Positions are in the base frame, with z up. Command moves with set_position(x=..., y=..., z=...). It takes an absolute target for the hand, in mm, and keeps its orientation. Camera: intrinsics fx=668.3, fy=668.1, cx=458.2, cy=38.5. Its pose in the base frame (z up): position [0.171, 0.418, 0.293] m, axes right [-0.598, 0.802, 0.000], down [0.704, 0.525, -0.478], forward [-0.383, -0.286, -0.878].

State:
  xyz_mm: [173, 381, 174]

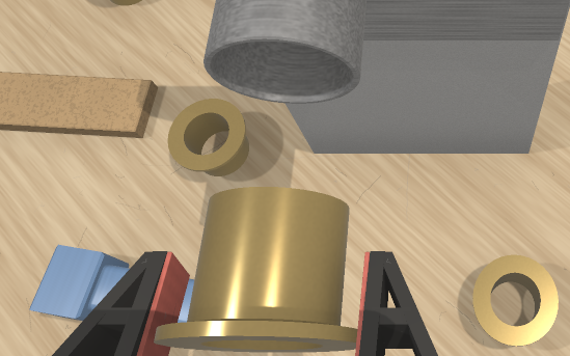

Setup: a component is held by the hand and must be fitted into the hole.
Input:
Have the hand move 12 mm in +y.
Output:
set_position(x=173, y=393, z=174)
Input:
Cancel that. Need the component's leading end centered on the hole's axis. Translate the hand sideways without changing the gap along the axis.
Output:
set_position(x=175, y=378, z=171)
